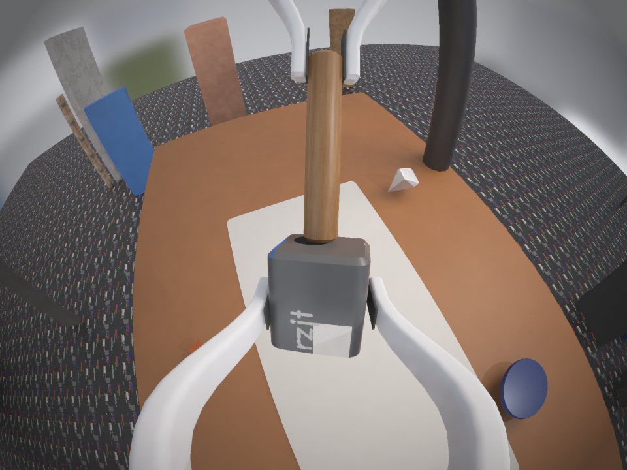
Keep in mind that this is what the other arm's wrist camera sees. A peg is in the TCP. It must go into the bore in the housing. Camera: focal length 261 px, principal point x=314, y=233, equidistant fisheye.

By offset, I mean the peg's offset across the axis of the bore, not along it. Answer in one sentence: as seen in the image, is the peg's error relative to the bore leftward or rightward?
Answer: Its error is rightward.
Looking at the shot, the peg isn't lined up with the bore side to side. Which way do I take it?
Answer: Left
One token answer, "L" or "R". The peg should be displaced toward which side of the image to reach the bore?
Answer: L
